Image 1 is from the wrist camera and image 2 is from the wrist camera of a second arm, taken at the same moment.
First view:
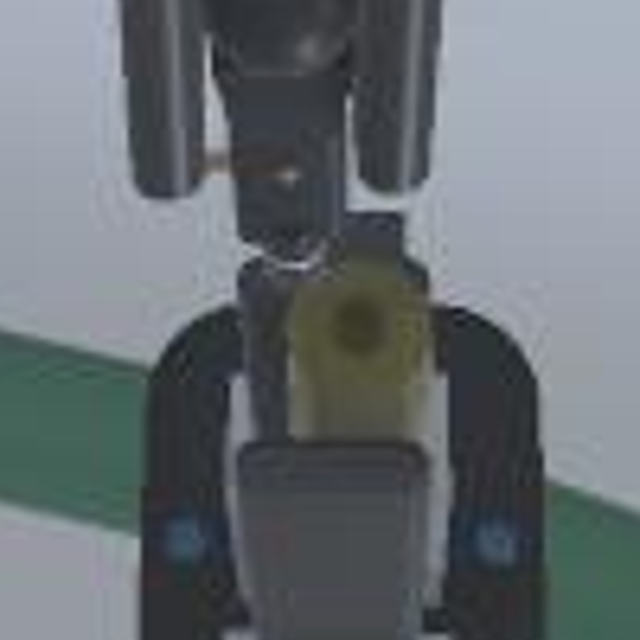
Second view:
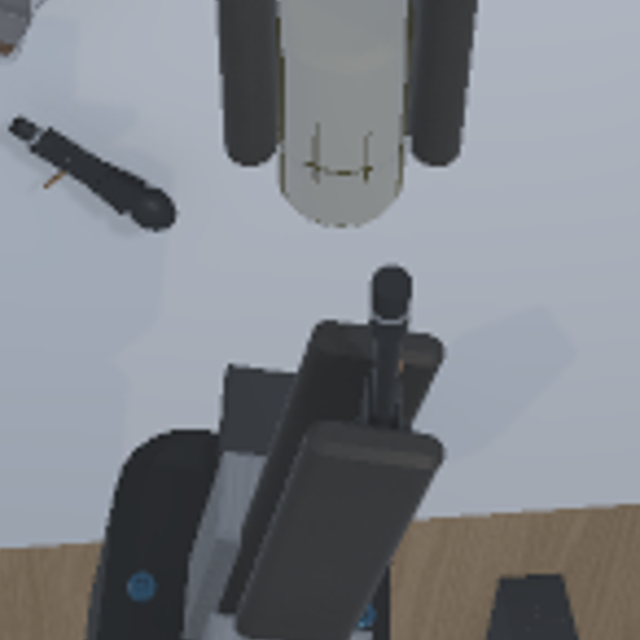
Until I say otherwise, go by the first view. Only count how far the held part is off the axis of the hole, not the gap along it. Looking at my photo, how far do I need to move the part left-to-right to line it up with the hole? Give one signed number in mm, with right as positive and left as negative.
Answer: +5.0 mm
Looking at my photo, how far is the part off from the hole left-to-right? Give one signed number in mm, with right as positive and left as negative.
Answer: -5.0 mm
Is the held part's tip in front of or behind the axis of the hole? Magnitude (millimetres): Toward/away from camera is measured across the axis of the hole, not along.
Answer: in front, 6.2 mm
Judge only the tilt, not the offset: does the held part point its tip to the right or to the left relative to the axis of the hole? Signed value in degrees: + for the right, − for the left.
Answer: 0
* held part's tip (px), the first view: x=294, y=265
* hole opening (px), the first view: x=359, y=326
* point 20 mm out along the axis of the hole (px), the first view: x=359, y=232
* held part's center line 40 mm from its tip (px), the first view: x=280, y=14
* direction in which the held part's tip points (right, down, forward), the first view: [0.06, 0.43, 0.90]
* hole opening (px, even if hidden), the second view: x=340, y=176
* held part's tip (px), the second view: x=392, y=281
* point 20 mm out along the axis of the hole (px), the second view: x=337, y=280
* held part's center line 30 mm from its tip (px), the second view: x=383, y=404
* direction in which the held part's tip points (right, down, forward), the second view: [0.00, -0.60, -0.80]
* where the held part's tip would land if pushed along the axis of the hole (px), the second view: x=402, y=137
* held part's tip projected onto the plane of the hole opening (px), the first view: x=301, y=395
